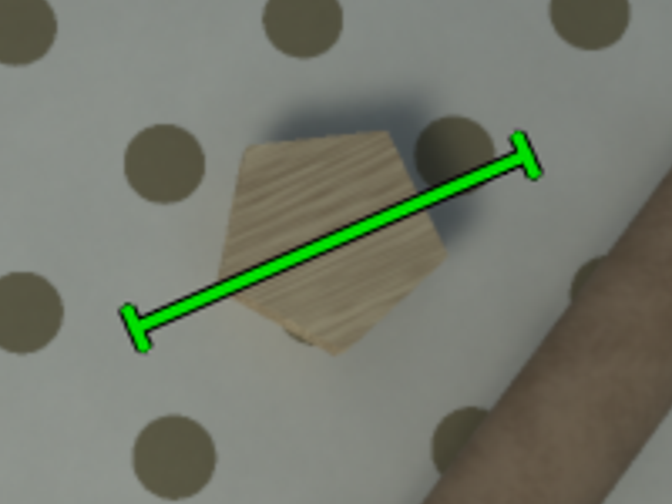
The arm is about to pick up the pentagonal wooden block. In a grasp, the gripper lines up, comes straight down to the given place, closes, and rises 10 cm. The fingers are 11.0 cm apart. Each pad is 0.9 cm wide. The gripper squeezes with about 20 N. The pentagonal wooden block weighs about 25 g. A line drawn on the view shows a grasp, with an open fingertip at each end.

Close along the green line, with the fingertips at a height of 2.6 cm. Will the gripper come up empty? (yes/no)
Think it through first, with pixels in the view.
Open fingertips: (135, 328) and (526, 155)
Way in: clear.
Between the pads: nothing. They close 0.9 cm short of it.
Answer: yes
